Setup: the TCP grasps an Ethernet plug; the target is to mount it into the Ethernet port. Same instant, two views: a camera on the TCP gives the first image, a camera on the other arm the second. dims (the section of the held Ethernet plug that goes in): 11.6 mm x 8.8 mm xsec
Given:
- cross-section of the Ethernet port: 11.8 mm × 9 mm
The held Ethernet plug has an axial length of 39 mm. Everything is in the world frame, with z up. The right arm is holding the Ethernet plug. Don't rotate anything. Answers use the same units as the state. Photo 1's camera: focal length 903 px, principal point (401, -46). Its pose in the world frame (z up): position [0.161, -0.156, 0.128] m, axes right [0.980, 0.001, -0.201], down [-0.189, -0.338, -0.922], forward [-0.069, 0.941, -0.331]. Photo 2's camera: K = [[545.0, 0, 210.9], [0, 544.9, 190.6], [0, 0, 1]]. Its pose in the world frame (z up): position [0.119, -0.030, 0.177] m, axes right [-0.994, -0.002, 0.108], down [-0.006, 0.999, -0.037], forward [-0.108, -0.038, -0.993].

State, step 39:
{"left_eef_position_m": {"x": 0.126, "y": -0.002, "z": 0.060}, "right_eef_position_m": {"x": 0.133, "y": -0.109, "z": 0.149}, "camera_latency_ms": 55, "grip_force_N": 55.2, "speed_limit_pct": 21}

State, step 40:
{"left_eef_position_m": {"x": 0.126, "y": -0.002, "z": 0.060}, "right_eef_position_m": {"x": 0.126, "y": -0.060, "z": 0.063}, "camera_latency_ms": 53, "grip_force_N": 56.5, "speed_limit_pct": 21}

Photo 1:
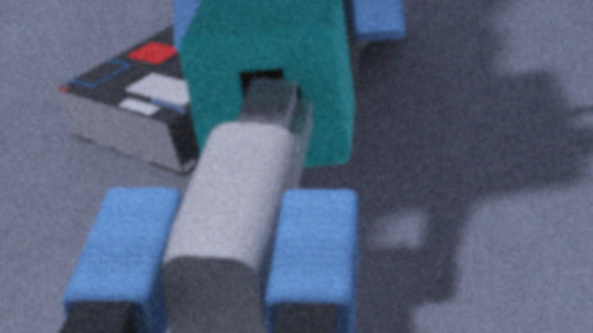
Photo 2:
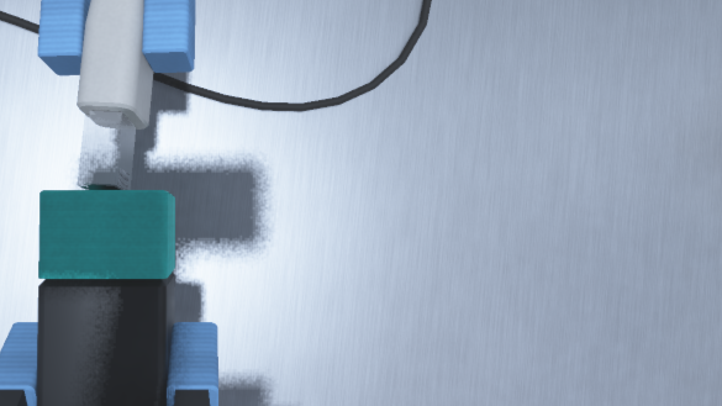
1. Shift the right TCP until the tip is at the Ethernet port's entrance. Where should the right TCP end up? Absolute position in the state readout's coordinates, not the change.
{"x": 0.125, "y": -0.059, "z": 0.064}
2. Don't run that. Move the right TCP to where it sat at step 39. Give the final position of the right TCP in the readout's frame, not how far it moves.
{"x": 0.133, "y": -0.109, "z": 0.149}
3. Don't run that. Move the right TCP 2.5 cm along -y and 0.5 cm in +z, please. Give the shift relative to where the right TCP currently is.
{"x": 0.000, "y": -0.025, "z": 0.005}
